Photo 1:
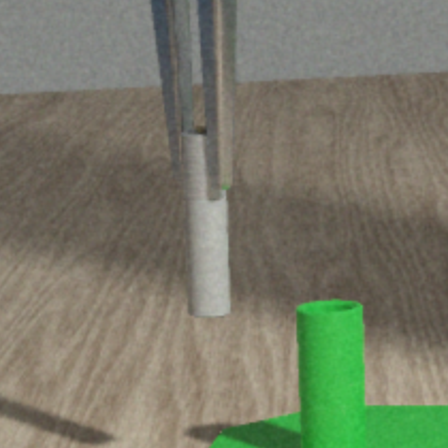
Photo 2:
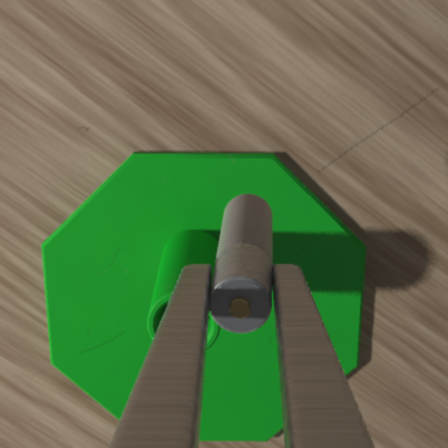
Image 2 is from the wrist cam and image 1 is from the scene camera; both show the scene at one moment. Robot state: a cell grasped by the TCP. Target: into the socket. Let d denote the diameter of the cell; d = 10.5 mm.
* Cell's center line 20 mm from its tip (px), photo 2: (245, 251)
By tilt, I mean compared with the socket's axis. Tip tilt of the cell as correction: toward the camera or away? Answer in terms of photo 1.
As correction, the tip should be tilted 2° toward the camera.
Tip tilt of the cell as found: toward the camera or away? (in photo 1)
As found, the tip is tilted 2° away from the camera.
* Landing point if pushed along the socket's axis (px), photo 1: (209, 315)
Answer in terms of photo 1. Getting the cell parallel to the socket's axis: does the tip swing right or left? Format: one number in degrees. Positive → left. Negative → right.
-1
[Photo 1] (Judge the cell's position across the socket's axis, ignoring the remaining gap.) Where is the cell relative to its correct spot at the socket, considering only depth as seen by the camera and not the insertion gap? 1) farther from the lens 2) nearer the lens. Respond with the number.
2
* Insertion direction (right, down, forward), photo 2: [0.00, -0.34, 0.94]
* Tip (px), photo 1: (209, 313)
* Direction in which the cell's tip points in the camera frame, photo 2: [0.04, -0.34, 0.94]
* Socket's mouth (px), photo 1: (329, 306)
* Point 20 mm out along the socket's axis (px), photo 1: (326, 225)
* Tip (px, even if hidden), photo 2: (248, 216)
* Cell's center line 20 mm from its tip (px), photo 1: (206, 232)
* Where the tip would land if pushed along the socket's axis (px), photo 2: (248, 215)
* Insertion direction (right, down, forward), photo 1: [0.05, 0.94, 0.35]
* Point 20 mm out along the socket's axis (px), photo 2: (177, 370)
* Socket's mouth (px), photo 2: (183, 325)
